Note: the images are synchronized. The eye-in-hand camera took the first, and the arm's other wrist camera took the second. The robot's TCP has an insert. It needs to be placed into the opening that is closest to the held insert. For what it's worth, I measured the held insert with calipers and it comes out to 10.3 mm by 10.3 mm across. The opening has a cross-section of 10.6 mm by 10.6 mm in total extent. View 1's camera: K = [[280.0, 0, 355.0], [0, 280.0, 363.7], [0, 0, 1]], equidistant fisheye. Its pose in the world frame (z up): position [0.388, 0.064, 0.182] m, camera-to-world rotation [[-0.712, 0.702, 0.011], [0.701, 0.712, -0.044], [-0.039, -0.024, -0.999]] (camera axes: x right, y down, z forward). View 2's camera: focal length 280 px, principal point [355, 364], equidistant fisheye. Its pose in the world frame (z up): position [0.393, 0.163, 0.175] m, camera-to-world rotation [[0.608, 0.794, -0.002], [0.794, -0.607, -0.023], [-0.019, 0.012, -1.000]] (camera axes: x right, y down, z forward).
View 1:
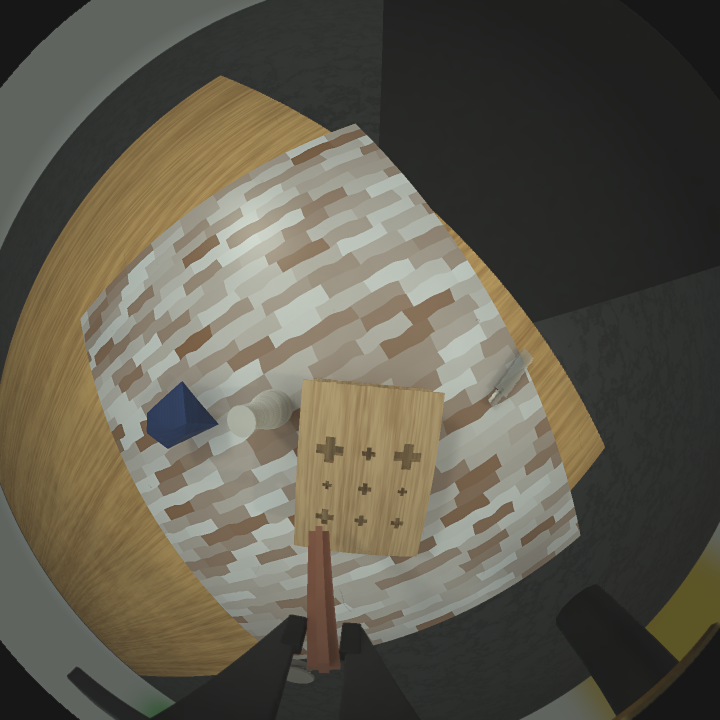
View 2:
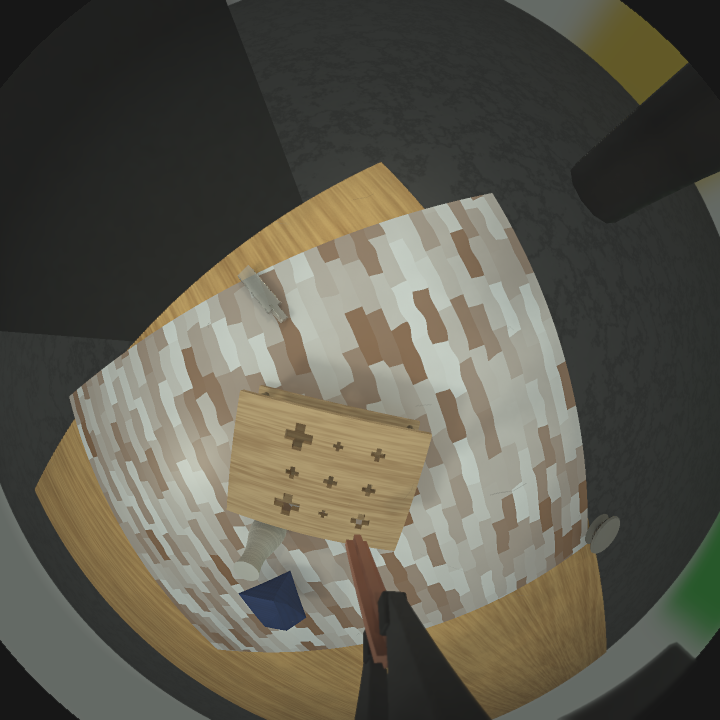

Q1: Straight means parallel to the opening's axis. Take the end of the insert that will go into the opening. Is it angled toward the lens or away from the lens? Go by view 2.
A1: Away from the lens
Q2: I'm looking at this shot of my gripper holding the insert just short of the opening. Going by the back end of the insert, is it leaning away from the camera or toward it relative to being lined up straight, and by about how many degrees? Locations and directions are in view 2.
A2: Toward the camera, 8°
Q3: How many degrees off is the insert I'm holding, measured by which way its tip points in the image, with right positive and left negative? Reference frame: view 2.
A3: -9°
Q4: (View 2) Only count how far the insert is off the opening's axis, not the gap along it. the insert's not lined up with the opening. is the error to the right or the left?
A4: to the left
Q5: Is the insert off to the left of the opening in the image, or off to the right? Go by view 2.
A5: It's off to the left.
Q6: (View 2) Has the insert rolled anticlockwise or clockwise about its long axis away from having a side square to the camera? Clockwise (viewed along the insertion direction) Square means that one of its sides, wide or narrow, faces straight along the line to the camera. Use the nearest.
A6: clockwise
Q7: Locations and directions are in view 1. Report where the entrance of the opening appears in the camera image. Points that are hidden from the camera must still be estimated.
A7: [324, 516]
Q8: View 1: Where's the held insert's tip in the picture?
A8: [318, 533]
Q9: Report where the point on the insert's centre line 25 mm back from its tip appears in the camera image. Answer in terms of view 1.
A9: [319, 567]
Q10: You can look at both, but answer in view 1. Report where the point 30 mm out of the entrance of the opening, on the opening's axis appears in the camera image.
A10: [316, 545]
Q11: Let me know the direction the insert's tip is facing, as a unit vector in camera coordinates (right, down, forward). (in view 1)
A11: [-0.12, -0.11, 0.99]
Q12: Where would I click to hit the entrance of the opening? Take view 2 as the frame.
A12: [359, 521]
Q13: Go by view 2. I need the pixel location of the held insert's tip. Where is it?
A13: [355, 543]
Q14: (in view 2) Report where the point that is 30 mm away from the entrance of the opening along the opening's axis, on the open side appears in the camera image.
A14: [359, 554]
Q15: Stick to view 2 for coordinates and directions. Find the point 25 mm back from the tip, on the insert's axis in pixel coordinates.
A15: [364, 570]
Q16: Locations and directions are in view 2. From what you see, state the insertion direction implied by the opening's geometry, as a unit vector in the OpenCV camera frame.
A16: [0.02, -0.01, 1.00]
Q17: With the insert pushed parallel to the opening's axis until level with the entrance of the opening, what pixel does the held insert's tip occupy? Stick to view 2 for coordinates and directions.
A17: [356, 521]
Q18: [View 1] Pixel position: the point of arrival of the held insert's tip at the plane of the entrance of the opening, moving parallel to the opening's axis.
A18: [324, 513]
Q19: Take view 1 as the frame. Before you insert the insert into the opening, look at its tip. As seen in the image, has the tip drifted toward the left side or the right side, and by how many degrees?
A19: The left side, 11 degrees
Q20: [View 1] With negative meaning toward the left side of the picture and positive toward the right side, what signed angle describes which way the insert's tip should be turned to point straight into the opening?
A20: +11°
